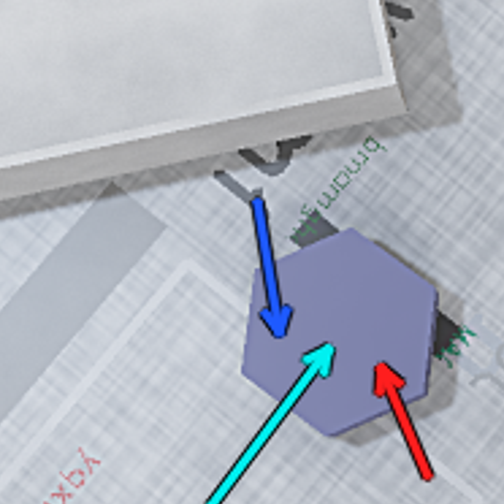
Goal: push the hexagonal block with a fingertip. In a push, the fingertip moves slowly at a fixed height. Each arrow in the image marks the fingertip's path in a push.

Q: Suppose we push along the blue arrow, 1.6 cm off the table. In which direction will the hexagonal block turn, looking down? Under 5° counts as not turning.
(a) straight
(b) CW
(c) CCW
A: c
